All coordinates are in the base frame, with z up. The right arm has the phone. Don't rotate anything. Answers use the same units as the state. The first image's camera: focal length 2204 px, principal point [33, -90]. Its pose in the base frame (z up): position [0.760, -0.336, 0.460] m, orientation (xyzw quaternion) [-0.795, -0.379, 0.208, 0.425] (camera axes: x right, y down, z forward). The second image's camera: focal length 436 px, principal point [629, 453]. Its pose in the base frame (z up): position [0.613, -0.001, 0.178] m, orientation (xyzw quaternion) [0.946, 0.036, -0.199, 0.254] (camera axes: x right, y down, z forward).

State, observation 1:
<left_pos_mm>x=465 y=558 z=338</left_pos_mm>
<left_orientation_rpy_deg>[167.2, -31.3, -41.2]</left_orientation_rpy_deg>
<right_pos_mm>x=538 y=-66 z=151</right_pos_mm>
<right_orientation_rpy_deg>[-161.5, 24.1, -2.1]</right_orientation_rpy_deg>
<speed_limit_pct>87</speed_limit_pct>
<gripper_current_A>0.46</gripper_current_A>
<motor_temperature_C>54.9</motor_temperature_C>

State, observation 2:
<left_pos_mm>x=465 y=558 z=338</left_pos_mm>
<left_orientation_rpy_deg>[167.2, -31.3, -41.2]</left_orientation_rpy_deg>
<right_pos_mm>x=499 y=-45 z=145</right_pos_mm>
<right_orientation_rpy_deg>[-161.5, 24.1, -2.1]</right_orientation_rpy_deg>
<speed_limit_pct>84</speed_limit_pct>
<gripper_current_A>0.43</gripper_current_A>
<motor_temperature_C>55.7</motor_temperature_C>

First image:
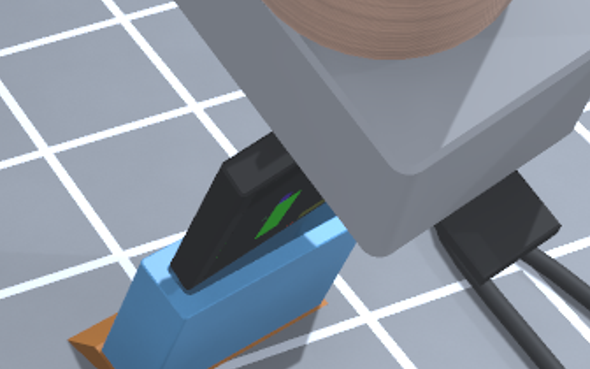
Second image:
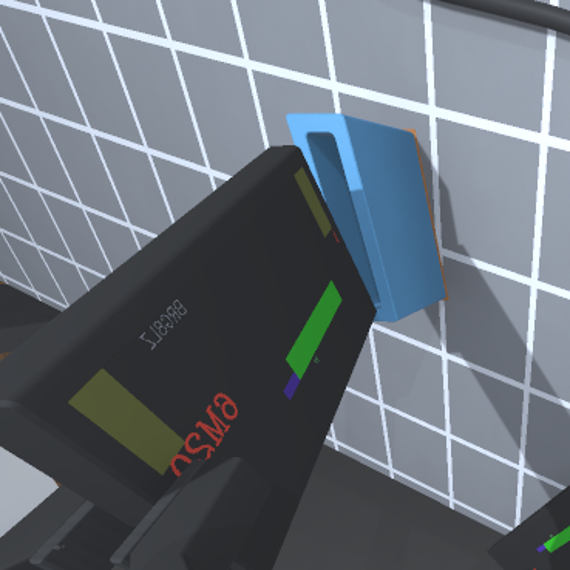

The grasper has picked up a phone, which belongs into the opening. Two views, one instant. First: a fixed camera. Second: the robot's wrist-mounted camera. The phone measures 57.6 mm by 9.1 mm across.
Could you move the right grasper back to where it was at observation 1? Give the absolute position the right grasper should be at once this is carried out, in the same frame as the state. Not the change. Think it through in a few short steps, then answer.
Now at x=499 y=-45 z=145
Move by x=39 y=-21 z=6
x: 499 + 39 = 538
y: -45 - 21 = -66
z: 145 + 6 = 151
Answer: x=538 y=-66 z=151

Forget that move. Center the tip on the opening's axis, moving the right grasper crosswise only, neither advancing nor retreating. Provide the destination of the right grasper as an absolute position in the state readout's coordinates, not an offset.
x=498 y=-42 z=145

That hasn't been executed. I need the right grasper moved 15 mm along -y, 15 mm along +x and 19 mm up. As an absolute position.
x=514 y=-60 z=164
